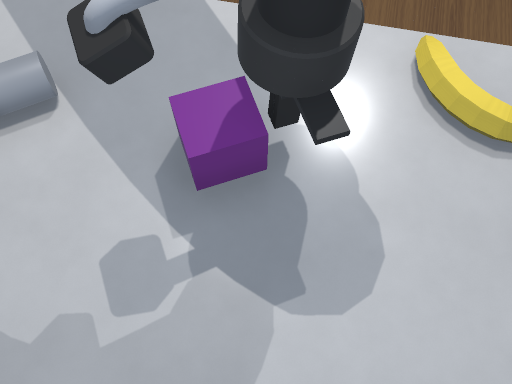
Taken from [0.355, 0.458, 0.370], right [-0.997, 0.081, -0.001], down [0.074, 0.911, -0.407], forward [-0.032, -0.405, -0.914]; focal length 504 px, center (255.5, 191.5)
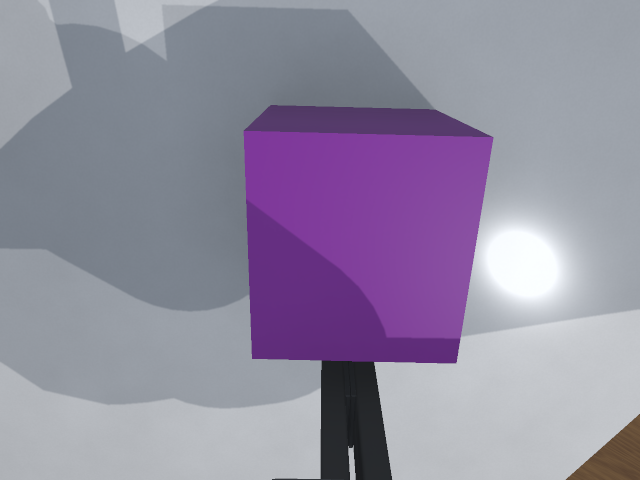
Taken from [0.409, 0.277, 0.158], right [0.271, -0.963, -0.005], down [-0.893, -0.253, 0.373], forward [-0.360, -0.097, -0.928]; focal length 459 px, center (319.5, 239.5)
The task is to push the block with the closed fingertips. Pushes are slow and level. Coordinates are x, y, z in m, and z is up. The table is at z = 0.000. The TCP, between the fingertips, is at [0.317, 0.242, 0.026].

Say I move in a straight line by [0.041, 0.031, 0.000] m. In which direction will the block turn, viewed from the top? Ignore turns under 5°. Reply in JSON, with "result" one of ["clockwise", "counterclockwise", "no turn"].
{"result": "clockwise"}
